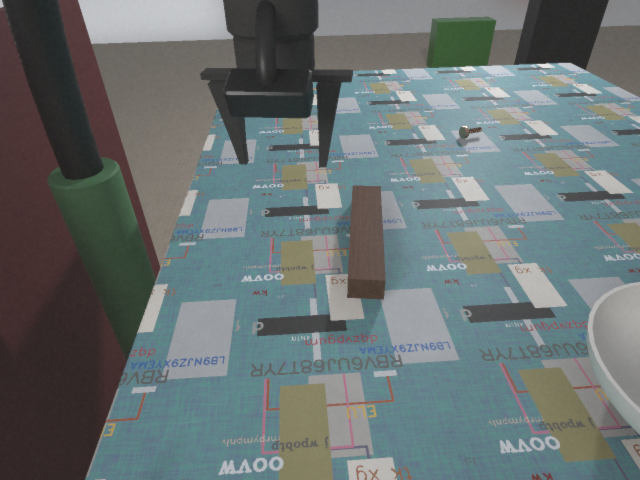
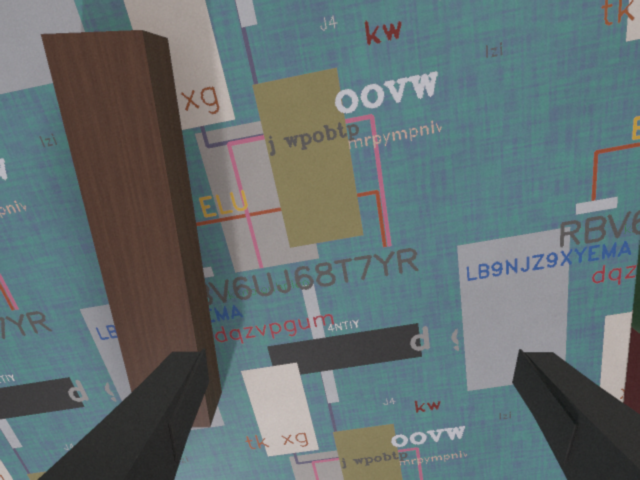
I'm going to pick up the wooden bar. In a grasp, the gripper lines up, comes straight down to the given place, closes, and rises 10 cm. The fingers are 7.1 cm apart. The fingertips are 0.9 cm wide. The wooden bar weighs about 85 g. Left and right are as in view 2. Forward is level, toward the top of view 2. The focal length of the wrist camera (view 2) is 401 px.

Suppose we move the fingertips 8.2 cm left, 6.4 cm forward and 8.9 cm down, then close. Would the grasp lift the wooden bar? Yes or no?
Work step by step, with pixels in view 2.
Open fingertips: [38, 75] and [223, 74]
Their height above the table: 0.8 cm
Way in: clear.
The fingers overlap it by 1.5 cm from their tips.
Width at the pads: 3.3 cm
Once gripped, the pads press on it head-on.
Weight: about 85 g
Center of mass: [152, 255], 7.4 cm horizontally from the middle of where it's gripped
The pads can hold that.
Answer: Yes
